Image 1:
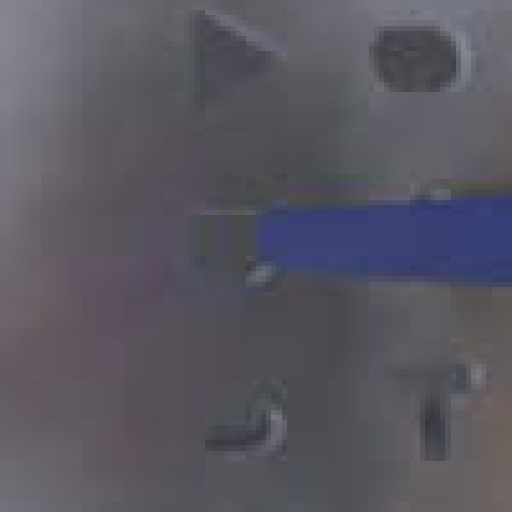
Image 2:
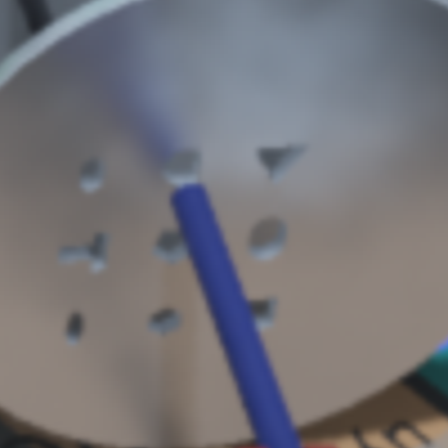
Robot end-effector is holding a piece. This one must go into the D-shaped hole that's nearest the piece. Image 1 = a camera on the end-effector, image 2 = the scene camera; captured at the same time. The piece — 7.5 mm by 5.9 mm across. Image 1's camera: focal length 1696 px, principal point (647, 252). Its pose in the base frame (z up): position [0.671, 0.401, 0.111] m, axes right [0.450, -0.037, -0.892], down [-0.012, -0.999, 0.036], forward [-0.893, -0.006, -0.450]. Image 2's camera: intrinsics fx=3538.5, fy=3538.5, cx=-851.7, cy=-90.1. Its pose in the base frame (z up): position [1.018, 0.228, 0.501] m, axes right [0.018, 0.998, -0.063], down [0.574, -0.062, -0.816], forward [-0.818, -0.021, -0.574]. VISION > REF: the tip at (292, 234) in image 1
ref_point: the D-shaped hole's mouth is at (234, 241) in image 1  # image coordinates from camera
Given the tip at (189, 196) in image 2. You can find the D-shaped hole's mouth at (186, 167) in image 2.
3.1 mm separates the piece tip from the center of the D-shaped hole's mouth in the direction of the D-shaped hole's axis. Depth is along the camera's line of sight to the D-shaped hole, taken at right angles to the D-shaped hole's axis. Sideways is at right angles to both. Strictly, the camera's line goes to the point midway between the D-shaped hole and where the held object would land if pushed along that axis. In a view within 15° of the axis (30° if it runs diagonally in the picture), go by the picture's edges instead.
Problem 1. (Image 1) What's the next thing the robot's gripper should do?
Tilt the piece's back end 2.4 degrees up in the image, pivoting on its tip. Move the piece 0.46 cm left and 0.06 cm down in the image. Then push it straight in.
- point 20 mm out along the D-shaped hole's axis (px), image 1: (291, 230)
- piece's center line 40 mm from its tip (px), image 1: (452, 231)
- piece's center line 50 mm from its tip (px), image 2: (259, 386)
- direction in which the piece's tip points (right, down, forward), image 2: [0.00, -0.59, 0.81]
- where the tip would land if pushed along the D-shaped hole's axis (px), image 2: (185, 186)
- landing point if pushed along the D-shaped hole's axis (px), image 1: (283, 236)
